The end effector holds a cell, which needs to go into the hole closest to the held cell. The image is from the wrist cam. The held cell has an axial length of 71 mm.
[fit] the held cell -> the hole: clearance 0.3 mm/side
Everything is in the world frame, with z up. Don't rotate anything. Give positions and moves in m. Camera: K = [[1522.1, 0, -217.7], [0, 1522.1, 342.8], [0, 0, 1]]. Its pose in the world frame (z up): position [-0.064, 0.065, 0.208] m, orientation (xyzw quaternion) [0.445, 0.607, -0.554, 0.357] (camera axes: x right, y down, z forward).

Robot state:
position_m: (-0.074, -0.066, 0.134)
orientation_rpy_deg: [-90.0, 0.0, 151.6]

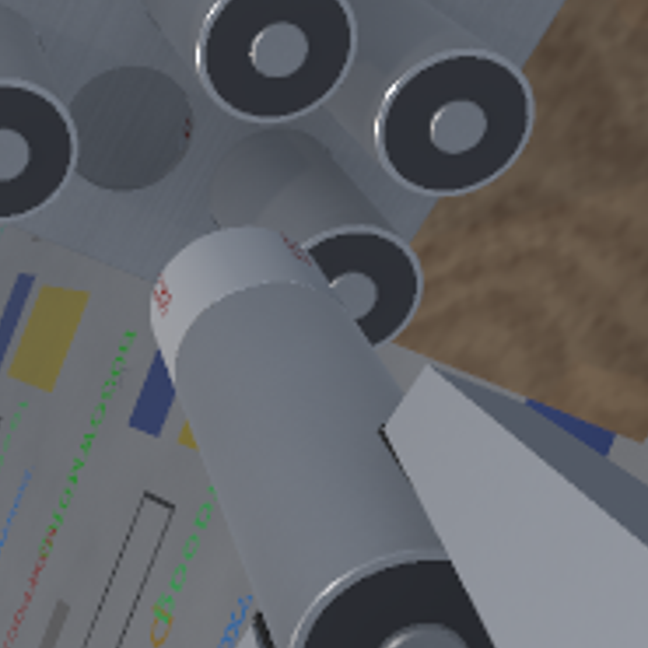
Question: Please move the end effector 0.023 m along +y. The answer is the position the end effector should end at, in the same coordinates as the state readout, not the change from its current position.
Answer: (-0.074, -0.043, 0.134)
